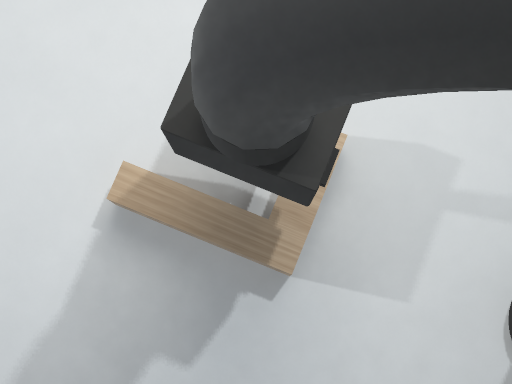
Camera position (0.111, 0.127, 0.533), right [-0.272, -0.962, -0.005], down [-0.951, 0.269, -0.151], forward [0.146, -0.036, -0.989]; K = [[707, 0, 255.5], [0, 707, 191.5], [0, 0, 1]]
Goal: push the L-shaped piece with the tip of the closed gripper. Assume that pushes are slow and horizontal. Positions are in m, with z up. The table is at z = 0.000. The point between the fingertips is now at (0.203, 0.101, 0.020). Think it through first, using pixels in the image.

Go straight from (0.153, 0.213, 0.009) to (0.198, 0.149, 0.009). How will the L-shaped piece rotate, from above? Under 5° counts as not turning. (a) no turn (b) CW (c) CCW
Center of mass: (243, 205)
Path: (131, 275) to (199, 194)
Looking along the push, its line passes 0.032 m left of the center of mass.
Pushing on the left turns it clockwise.
Answer: b
